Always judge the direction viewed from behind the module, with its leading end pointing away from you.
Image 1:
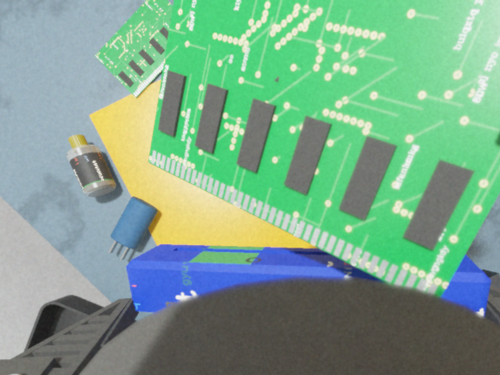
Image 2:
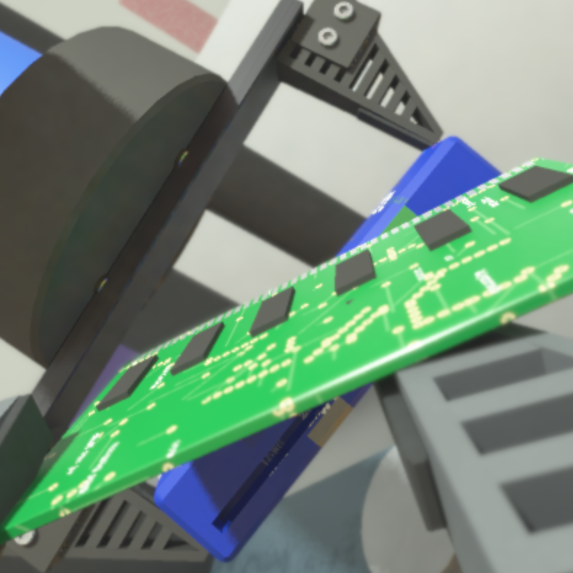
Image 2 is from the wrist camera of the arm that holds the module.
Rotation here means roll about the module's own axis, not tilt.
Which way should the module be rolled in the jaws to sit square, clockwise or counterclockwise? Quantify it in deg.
12° clockwise
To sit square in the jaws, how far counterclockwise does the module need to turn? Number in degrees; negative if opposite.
-12
